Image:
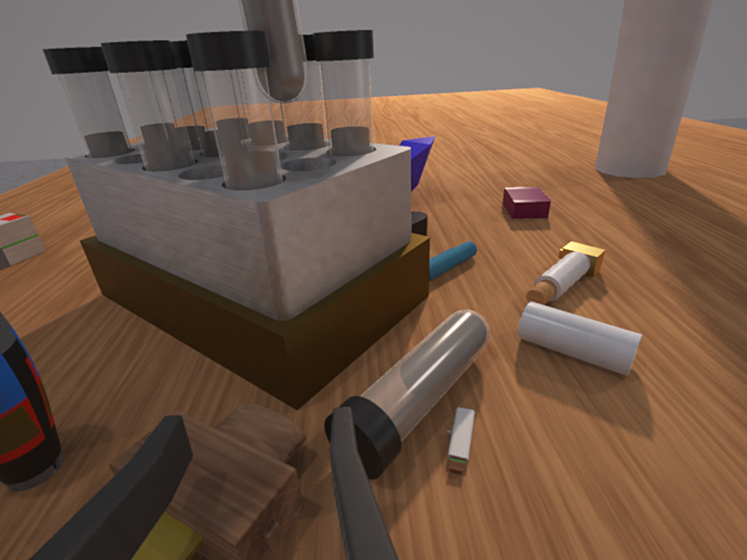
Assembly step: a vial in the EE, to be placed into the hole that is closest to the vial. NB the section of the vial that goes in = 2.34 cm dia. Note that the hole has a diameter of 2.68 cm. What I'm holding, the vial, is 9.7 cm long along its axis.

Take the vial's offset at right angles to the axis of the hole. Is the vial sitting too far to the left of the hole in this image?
Yes
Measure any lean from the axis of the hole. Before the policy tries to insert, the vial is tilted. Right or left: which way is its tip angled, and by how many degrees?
Right, 3 degrees
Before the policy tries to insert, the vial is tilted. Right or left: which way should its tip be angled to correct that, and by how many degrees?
Left, 3 degrees
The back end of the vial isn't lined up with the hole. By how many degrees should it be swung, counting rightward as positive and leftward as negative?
+3°
